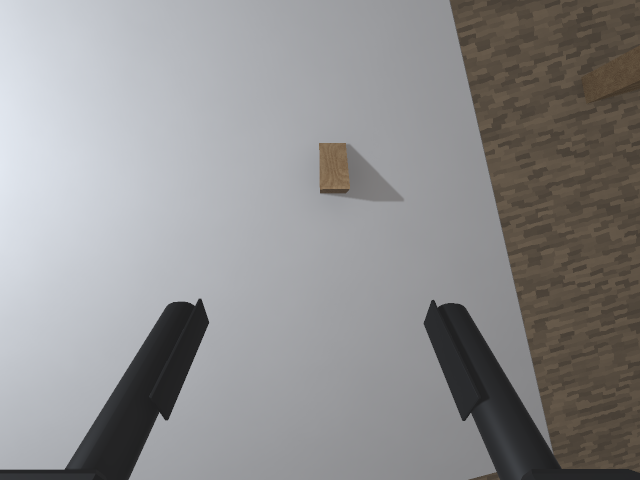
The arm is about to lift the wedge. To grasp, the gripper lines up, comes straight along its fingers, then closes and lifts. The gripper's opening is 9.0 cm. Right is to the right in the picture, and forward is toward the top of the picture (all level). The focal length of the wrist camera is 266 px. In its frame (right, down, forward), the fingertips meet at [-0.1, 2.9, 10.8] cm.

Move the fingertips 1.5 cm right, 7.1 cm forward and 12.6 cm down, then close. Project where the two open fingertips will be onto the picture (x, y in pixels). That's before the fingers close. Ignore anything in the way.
[282, 181] and [386, 182]

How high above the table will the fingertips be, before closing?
3.6 cm

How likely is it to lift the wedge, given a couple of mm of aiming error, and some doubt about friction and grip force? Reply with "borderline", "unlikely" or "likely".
borderline

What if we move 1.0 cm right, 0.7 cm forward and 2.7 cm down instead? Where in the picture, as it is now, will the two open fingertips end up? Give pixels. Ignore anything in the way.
[247, 280] and [425, 281]

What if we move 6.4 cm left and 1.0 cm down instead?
[70, 304] and [274, 305]

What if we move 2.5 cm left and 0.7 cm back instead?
[144, 327] and [366, 328]

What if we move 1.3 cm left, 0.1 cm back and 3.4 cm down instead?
[206, 291] and [376, 292]
